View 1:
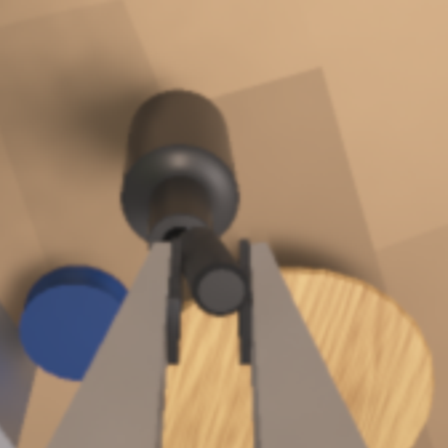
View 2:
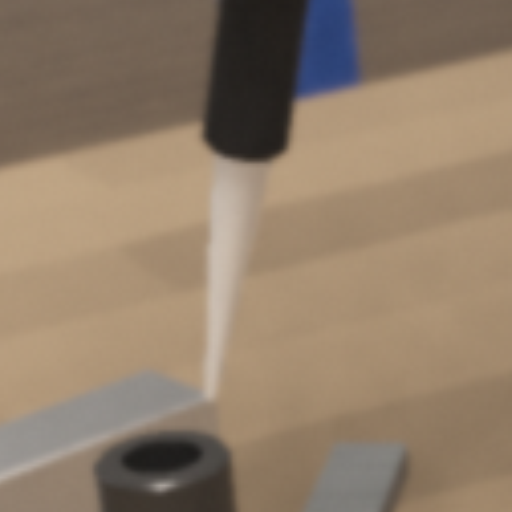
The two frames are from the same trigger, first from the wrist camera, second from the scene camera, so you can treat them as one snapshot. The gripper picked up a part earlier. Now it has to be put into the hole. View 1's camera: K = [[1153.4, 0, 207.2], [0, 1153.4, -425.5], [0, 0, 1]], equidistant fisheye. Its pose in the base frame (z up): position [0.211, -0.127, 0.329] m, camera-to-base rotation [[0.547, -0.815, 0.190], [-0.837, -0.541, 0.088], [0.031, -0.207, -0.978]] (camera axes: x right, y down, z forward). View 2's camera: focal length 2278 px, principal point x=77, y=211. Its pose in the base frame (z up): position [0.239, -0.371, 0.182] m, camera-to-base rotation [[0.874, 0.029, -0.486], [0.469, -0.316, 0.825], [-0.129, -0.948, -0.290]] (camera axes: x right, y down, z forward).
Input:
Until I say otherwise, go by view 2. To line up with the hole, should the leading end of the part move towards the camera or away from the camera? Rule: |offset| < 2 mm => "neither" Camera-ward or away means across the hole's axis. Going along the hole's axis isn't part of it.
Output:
neither

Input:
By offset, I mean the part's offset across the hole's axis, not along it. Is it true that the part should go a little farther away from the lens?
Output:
Yes
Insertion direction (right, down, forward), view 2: [0.13, 0.95, 0.29]
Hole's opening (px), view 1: x=181, y=243

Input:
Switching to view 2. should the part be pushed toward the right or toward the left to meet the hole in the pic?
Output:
toward the left

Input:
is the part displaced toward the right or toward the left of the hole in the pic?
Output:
toward the right
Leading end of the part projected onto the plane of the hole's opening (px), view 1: x=189, y=220
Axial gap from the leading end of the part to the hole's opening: 6 mm

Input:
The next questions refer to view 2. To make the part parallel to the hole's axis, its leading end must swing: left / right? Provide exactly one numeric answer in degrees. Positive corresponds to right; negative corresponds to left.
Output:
13

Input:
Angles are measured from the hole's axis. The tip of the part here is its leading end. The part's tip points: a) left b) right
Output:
a
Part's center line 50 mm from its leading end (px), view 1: x=208, y=266
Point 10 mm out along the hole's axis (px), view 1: x=181, y=260
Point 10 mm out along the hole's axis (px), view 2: x=150, y=367

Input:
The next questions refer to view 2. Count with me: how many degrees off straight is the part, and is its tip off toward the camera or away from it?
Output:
2 degrees, away from the camera.

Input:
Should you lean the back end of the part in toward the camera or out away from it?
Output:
away
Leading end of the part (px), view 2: x=210, y=398
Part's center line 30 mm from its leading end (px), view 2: x=248, y=117
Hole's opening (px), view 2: x=161, y=456
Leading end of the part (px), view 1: x=189, y=230
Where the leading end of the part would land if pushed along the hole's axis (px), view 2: x=217, y=455

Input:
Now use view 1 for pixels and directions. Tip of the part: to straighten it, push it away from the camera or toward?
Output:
Toward

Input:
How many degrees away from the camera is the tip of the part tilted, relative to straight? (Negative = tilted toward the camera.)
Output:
13°

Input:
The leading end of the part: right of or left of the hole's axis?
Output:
Right

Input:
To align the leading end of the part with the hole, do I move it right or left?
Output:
Left
